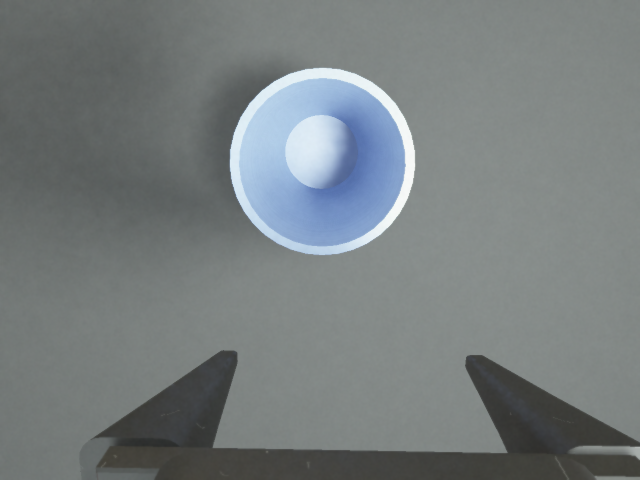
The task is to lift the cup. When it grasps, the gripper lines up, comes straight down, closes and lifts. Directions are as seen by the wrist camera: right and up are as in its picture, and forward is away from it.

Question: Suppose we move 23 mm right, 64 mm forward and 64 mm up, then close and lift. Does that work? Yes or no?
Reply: Yes

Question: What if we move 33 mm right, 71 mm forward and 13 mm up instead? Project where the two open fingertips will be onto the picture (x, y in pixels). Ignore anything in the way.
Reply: (344, 285) and (490, 288)

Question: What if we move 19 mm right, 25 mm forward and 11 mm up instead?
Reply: (309, 304) and (499, 307)

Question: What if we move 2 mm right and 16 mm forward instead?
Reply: (253, 344) and (455, 348)

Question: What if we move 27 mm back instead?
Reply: (215, 388) and (504, 394)

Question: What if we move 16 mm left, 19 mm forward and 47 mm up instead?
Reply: (198, 193) and (396, 197)

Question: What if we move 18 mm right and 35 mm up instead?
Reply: (302, 229) and (529, 233)

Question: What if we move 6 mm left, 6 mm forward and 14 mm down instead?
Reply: (219, 400) and (436, 404)
